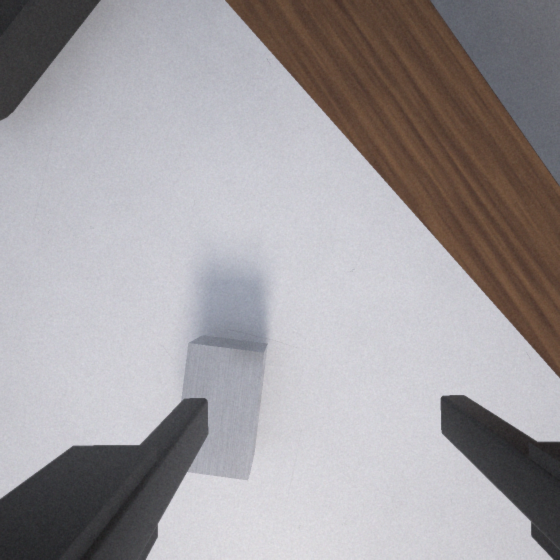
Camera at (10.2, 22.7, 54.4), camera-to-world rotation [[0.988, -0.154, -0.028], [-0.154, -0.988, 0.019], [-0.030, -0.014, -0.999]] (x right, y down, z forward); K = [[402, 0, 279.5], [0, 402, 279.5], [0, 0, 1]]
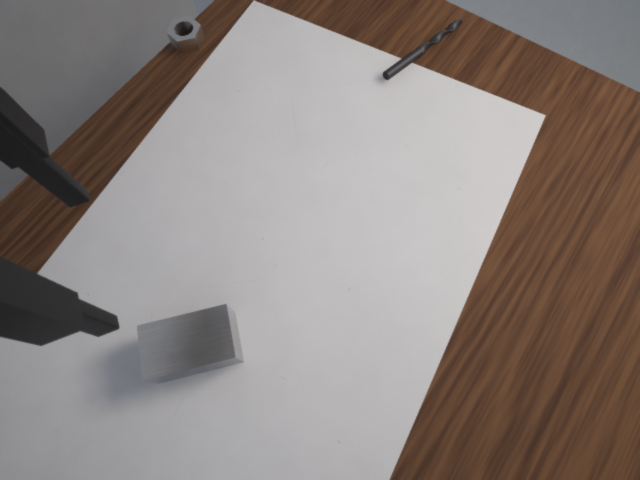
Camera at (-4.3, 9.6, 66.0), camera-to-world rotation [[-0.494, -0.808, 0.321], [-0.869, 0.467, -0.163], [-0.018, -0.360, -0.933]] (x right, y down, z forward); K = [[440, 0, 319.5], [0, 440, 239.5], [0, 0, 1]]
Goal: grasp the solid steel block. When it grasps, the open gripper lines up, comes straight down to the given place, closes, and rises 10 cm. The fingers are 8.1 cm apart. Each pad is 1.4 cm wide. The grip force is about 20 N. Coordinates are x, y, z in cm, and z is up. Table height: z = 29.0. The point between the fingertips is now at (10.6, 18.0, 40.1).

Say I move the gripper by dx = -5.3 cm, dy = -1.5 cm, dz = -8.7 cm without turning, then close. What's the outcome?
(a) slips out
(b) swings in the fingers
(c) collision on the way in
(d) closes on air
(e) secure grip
e

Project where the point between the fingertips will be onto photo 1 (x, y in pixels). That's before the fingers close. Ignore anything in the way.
(223, 406)

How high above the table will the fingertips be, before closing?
2.4 cm
